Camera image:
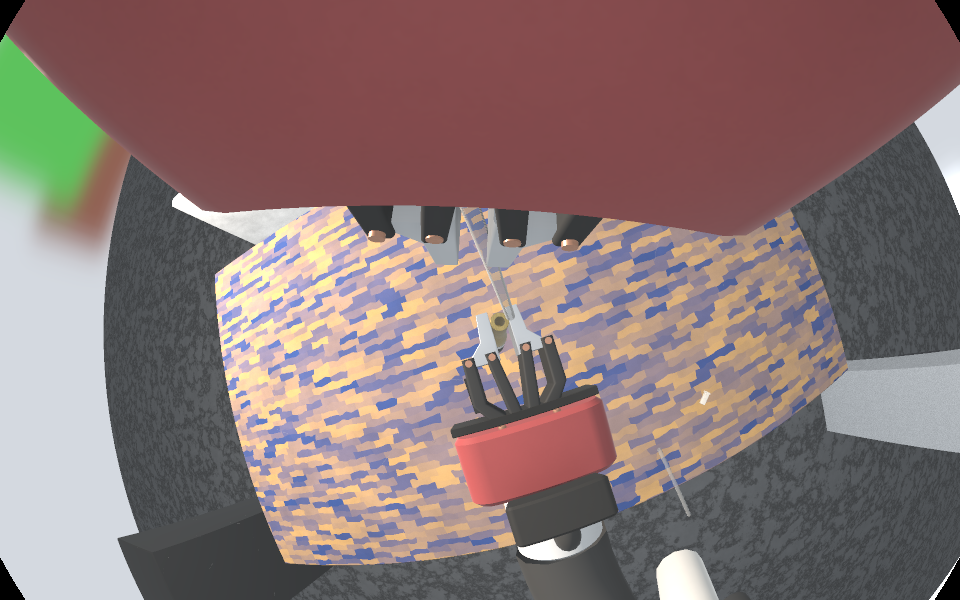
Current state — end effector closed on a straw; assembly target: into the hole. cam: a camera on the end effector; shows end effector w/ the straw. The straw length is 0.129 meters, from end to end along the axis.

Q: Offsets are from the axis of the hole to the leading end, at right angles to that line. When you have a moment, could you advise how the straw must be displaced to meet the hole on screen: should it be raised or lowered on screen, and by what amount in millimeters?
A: Lowered, 2.6 mm
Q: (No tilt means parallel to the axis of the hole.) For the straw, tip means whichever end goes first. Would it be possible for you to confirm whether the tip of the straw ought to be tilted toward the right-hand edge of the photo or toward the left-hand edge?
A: It ought to be tilted toward the left-hand edge.
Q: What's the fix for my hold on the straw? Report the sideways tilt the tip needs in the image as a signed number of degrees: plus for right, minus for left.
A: -9°
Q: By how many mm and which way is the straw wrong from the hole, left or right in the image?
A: 6.6 mm right
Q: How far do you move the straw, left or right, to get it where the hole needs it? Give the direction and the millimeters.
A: 6.6 mm left
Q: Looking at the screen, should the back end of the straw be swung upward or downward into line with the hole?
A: downward
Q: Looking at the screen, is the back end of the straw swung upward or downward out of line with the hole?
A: upward
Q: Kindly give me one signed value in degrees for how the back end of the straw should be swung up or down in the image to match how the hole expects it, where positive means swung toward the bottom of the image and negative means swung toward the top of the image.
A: +4°
